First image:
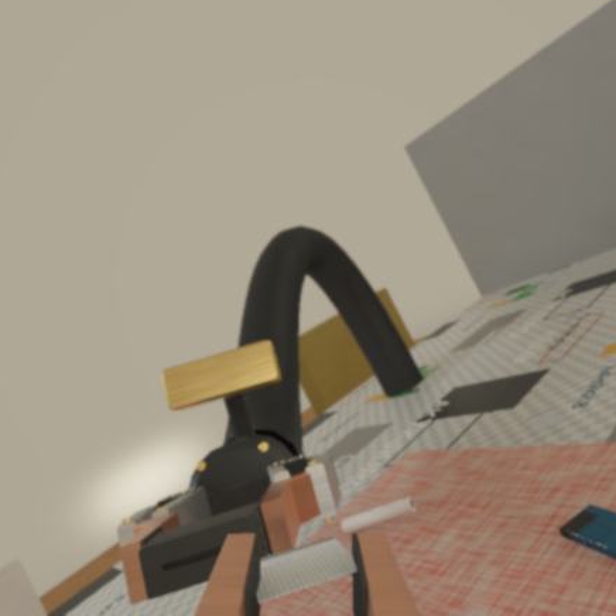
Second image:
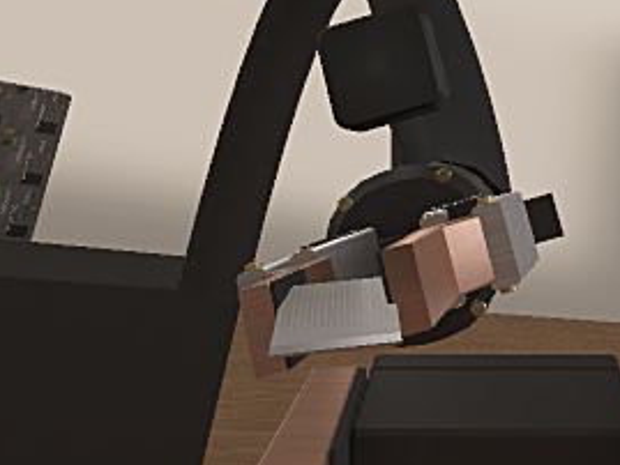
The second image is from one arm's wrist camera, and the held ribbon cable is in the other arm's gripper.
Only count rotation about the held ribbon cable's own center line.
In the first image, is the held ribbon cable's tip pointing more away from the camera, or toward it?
Away

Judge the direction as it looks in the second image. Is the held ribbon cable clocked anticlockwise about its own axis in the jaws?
No

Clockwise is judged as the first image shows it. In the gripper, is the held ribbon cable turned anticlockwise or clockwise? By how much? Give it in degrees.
Anticlockwise, 14°

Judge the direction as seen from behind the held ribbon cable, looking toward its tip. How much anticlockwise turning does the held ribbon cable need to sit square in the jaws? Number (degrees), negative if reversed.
-14
